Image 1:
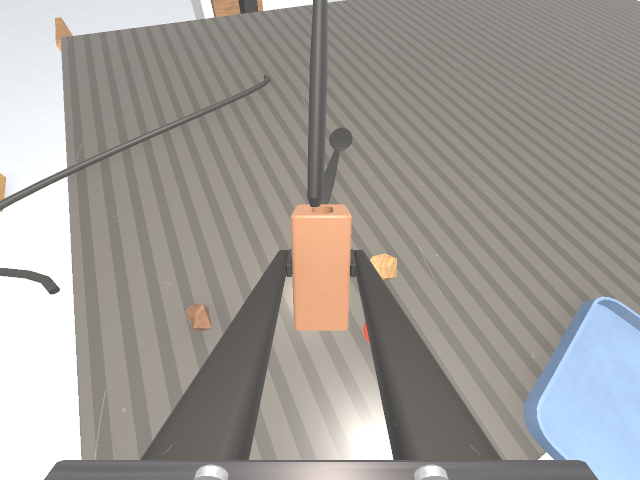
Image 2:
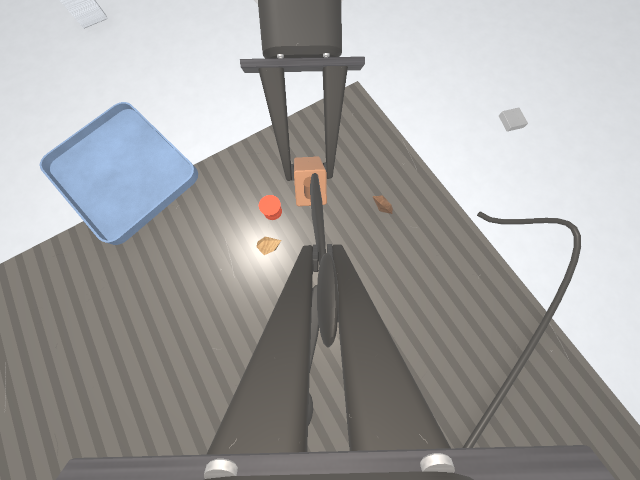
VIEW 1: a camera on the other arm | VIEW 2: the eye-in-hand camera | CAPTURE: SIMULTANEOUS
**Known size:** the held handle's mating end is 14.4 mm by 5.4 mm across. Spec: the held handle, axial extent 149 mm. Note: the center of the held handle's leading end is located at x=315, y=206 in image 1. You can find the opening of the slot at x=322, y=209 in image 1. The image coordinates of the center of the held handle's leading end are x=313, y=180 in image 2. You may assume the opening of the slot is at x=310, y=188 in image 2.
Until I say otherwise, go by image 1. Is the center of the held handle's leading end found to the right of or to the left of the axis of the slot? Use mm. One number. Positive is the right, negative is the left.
-3.1

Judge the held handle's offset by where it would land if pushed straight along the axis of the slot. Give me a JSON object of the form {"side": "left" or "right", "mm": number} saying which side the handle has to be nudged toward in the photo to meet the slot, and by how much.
{"side": "right", "mm": 3.1}

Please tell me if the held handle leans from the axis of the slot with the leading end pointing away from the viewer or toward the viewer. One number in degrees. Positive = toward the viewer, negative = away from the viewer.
5

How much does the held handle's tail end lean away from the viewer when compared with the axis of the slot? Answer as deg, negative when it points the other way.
5

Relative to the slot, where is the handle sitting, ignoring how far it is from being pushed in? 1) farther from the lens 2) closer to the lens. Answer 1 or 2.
2

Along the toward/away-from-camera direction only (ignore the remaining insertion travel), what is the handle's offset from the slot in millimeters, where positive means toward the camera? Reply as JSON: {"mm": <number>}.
{"mm": 7.3}

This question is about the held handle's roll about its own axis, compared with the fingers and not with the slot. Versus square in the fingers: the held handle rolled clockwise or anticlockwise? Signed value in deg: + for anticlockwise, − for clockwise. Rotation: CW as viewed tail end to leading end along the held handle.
-11

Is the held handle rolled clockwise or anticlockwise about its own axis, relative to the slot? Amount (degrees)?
clockwise, 10°

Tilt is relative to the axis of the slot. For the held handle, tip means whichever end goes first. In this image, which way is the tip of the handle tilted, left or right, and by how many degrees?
Left, 2 degrees

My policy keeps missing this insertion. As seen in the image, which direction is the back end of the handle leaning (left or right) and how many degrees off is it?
Right, 2 degrees
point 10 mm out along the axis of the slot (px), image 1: x=322, y=187
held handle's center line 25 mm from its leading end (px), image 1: x=317, y=146
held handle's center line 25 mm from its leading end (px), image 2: x=315, y=192
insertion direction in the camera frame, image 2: [-0.09, -0.45, 0.89]
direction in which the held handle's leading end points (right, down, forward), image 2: [-0.06, -0.52, 0.85]
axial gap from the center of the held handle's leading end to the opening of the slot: 2.9 mm
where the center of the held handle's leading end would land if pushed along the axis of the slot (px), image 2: x=313, y=179
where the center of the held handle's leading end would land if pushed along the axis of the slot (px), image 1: x=315, y=212

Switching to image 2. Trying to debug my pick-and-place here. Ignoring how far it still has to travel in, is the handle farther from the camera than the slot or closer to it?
Closer

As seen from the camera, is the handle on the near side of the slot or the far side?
near
